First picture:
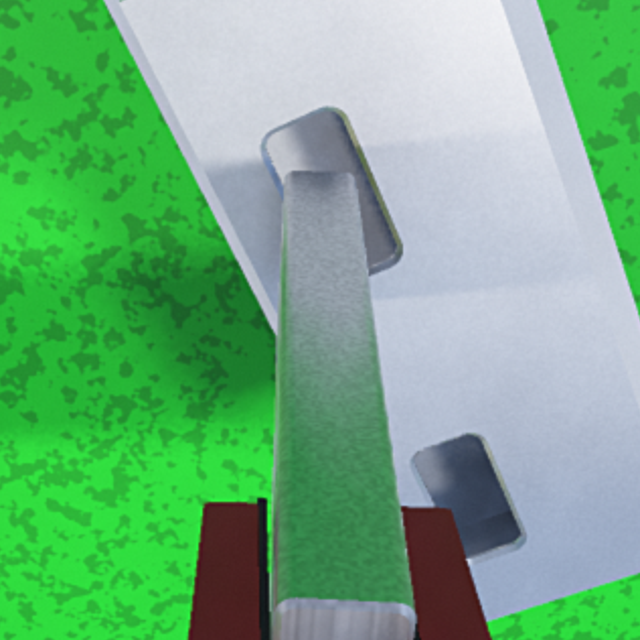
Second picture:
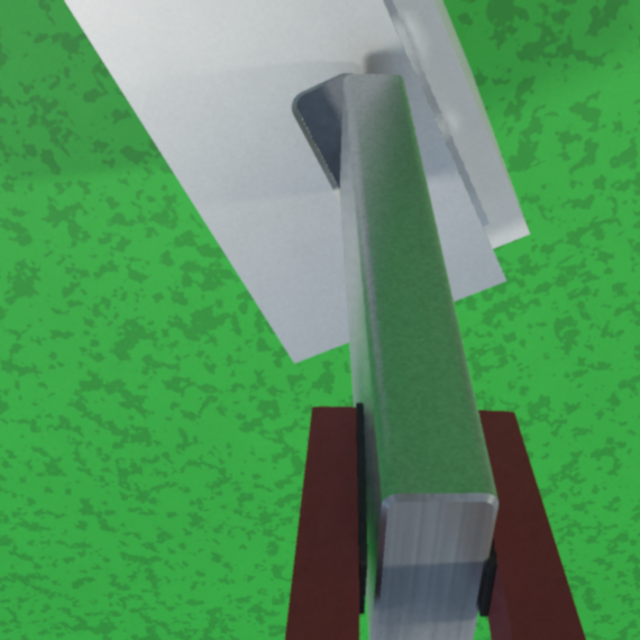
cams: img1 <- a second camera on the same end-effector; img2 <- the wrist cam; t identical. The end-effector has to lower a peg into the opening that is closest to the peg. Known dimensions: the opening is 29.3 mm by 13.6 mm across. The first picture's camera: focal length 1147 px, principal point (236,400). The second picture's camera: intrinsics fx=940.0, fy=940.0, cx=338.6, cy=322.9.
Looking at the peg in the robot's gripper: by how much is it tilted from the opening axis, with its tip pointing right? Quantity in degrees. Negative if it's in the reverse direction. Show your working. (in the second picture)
Tip at (370,139)
50 mm back along its center line: (390,284)
If it were straight, that would be at (383,276)
The difference has a component of 5.6 px right
At about 6.57 px/mm, that's 5.6 / 6.57 = 0.9 mm
Its rear end leans asin(0.9 / 50) = 1° that way, so its tip points left
Final answer: -1
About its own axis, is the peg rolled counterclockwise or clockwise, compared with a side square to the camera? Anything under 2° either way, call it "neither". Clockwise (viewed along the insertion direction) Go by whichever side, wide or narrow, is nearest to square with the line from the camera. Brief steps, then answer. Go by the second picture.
Across its tip, its midline runs from (344,139) to (397,140)
Square to the camera, that would run from (344,143) to (397,136)
So it's rolled about 10° clockwise
Final answer: Clockwise
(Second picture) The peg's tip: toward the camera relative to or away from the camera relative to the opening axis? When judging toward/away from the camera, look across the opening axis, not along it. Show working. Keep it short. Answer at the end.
The second picture: tip at (370,139), opening at (353,149)
The first picture: tip at (315,249), opening at (333,200)
Let g be the gap along the axis, d the offset away from the second picture's camera, and s the offset to the right in the second picture
s ≈ 3.6 mm
In the second picture it looks -1.6 mm out along the axis: 0.42 g + 0.91 d - 0.02 s = -1.6
In the first picture it looks 7.5 mm out along the axis: 0.38 g - 0.92 d - 0.07 s = 7.5
Solving: g = 7.7 mm, d = -5.2 mm
Final answer: Toward
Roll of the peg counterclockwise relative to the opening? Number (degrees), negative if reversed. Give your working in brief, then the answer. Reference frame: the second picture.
Across its tip, its midline runs from (344,139) to (397,140)
Matched to the opening, that would run from (346,150) to (395,129)
So it's rolled about 27° clockwise
Final answer: -27
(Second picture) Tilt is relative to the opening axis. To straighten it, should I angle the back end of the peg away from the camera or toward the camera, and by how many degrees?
Toward the camera, 2 degrees
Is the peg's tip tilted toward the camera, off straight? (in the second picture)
Yes.
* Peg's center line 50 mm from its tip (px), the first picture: (321,400)
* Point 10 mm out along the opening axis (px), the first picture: (336,224)
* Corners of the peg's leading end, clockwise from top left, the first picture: (288,172), (352,175), (340,321), (280,318)
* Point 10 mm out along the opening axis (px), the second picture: (354,170)
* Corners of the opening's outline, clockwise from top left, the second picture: (291,101), (353,73), (411,194), (353,218)
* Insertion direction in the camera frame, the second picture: [-0.01, -0.57, 0.82]
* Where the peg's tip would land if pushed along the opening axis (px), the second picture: (369,124)
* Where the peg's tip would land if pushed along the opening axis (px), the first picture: (313,230)
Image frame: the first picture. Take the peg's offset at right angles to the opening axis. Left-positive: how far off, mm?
3.8 mm
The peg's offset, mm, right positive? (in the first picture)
-3.8 mm
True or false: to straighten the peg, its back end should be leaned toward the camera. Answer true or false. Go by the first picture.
false
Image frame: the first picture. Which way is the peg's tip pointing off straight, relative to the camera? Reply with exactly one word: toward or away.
away
